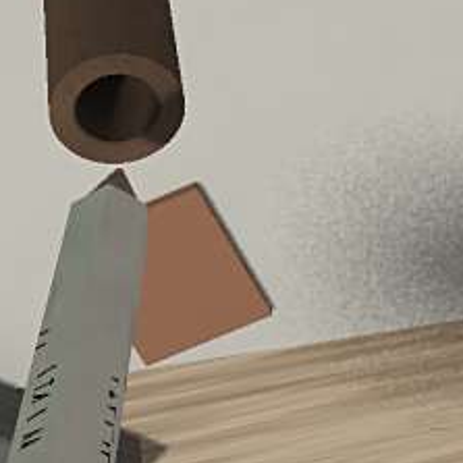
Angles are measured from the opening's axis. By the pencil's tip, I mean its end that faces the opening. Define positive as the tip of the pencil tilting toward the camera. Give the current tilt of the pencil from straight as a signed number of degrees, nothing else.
-15
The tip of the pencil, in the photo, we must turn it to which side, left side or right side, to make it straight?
left
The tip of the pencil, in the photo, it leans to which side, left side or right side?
right
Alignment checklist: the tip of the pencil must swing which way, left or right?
left
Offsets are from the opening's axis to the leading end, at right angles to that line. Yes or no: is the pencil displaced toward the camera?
No
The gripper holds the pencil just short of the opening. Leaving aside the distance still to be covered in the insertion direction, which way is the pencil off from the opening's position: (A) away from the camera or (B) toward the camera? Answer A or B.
A
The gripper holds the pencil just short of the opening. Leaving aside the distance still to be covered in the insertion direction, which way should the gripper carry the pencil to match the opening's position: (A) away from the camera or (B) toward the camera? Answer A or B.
B
